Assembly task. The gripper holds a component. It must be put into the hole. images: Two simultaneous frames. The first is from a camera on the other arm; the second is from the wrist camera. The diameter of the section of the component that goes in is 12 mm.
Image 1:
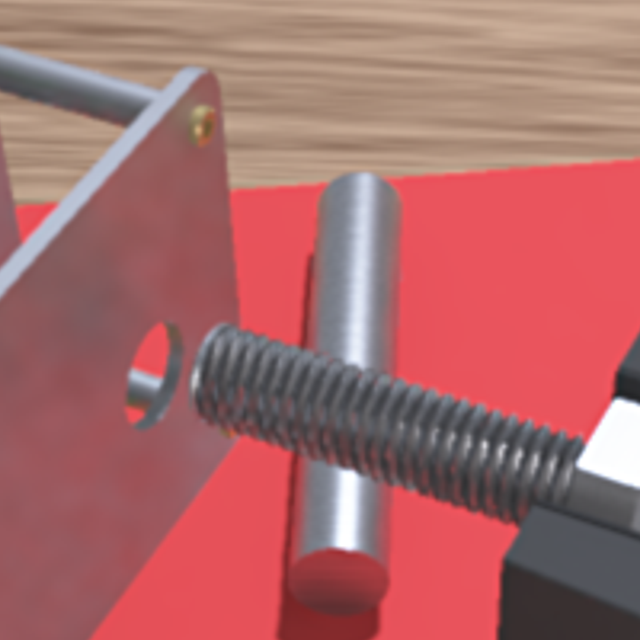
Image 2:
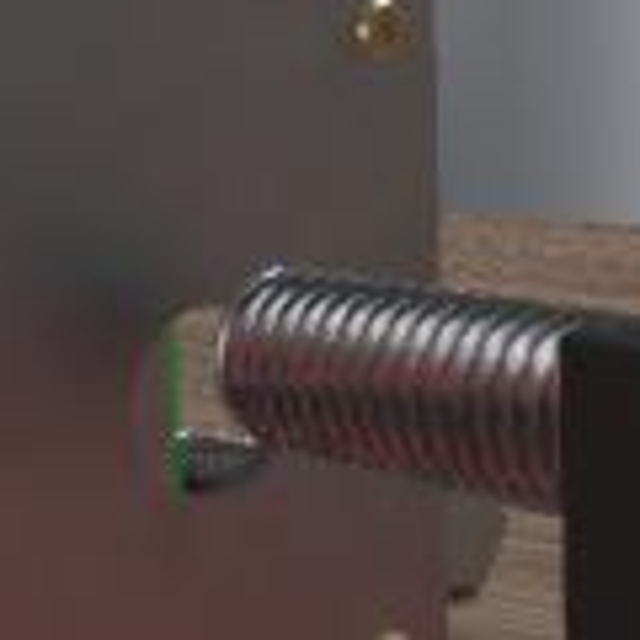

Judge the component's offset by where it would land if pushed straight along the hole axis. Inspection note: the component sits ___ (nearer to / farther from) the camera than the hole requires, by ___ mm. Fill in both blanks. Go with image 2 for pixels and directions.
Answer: Nearer to, 1.7 mm
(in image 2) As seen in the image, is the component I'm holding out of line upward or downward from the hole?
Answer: upward
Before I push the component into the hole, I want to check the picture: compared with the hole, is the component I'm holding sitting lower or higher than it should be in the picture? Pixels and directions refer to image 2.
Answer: higher
